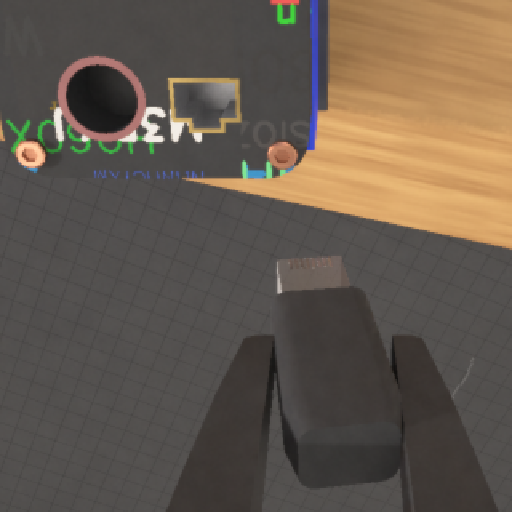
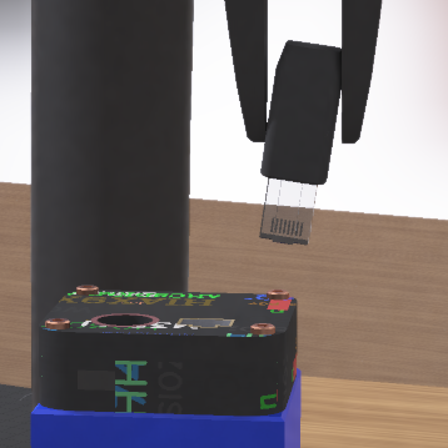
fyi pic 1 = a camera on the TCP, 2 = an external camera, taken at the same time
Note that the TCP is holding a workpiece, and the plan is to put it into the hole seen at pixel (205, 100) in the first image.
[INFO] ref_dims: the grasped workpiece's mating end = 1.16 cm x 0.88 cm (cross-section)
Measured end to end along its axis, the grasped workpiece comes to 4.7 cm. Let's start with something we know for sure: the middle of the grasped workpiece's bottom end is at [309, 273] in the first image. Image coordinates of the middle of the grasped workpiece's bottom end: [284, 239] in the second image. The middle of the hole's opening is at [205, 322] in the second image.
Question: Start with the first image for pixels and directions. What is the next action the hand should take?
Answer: Tilt the workpiece's tail end 8° to the left, pivoting on its tip. Shift the workpiece 28 mm to the left and 18 mm toward the viewer. Then guide it straight in.
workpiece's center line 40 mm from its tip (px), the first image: [341, 419]
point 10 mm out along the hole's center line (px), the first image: [196, 113]
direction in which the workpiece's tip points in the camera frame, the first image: [-0.16, -0.41, 0.90]
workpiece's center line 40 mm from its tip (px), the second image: [309, 74]
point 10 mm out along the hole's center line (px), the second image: [205, 283]
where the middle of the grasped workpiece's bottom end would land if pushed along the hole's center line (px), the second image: [283, 345]
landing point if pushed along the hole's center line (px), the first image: [313, 217]

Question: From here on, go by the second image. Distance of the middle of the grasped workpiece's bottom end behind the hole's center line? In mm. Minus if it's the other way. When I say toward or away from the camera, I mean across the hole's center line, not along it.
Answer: -27

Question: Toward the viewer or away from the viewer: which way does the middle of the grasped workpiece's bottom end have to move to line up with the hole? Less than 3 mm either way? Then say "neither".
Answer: away
